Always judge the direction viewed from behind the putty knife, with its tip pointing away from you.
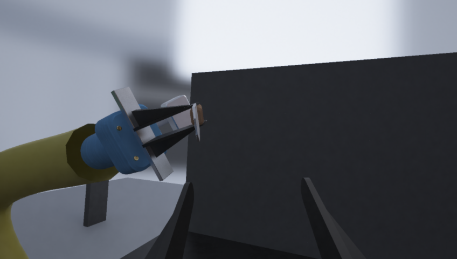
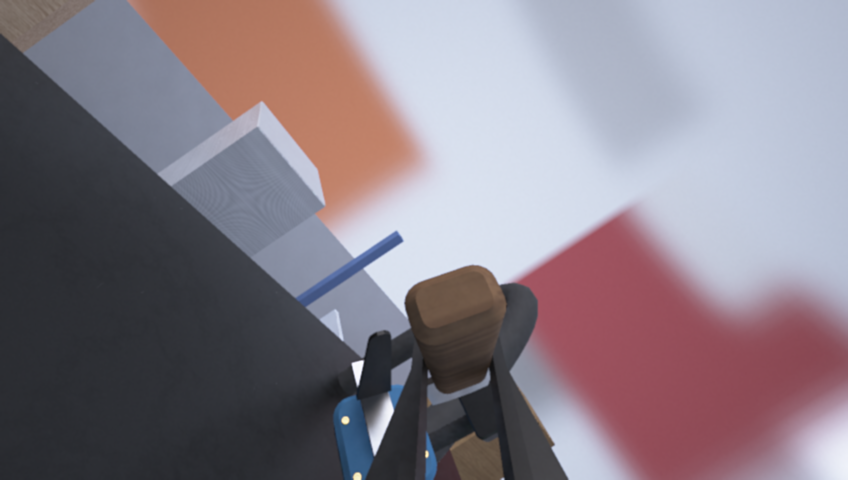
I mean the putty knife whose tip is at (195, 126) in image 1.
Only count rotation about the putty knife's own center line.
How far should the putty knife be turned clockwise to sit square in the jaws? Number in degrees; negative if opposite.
17

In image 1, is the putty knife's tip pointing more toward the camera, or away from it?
toward

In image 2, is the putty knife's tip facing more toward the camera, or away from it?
away

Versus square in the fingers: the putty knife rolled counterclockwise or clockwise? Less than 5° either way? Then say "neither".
counterclockwise
